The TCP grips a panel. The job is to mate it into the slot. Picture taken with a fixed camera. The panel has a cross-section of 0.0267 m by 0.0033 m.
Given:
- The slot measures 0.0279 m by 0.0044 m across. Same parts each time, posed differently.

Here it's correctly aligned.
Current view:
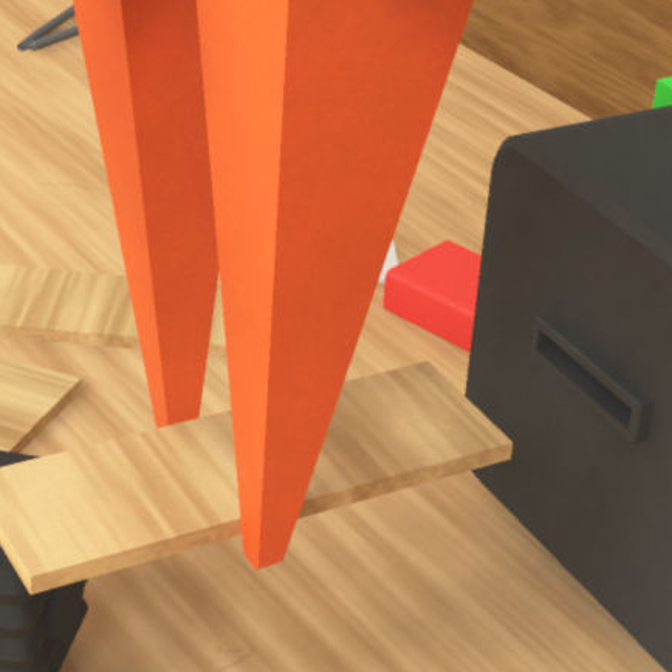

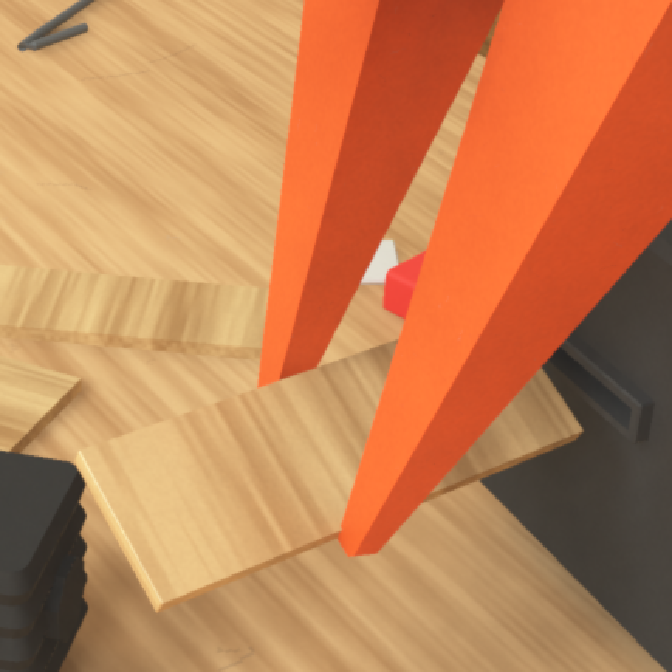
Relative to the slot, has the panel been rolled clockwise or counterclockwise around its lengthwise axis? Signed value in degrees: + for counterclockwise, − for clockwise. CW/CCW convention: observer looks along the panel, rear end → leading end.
-28
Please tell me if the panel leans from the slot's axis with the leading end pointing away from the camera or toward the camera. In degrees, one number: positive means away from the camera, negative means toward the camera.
6
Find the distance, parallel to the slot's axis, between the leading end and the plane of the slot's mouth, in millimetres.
9.7 mm

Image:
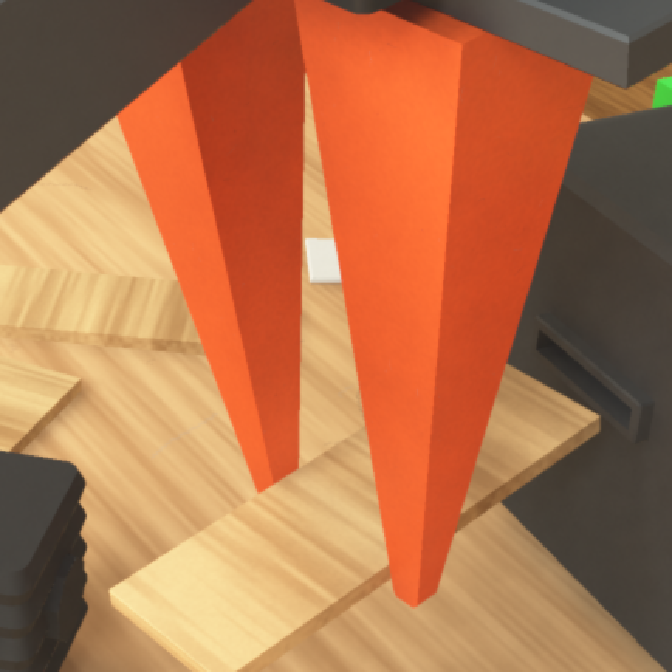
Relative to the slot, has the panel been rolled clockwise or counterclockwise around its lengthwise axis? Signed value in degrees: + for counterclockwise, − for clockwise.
0
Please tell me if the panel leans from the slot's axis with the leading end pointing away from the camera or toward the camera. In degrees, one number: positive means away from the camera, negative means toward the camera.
6
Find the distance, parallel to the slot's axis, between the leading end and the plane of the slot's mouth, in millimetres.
8.6 mm

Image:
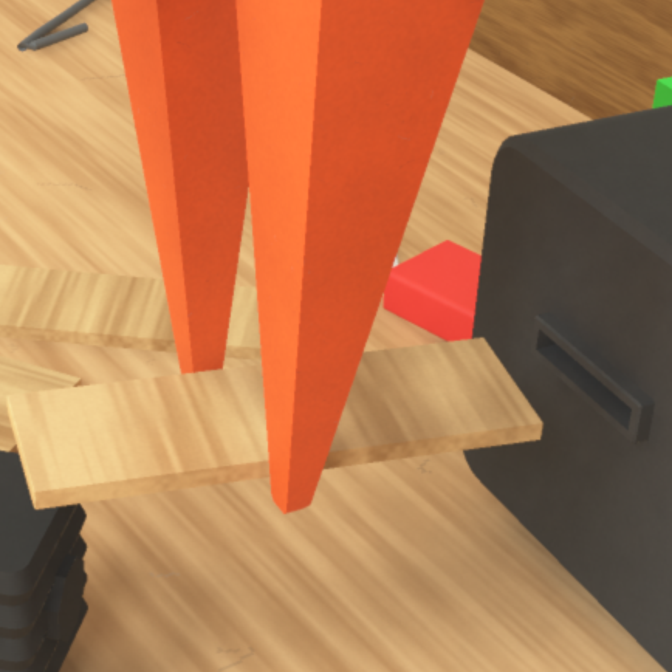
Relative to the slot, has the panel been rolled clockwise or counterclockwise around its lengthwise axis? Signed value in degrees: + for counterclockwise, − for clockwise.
0
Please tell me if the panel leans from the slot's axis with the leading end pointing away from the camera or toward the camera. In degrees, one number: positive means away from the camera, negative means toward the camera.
-9
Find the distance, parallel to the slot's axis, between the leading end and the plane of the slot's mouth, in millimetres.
15.7 mm

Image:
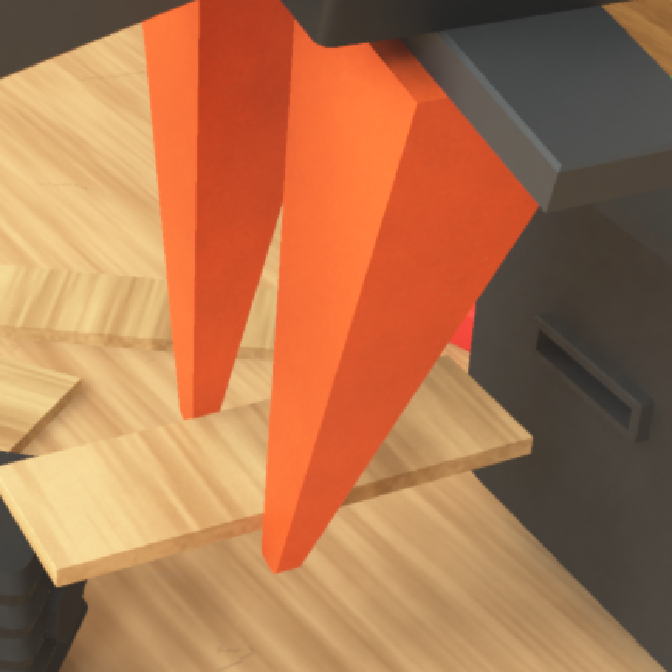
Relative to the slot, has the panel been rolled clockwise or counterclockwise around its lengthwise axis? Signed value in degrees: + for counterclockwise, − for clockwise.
-1
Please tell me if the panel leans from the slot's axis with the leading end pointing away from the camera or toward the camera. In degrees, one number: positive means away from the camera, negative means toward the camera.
0
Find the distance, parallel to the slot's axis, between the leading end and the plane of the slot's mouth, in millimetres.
19.2 mm
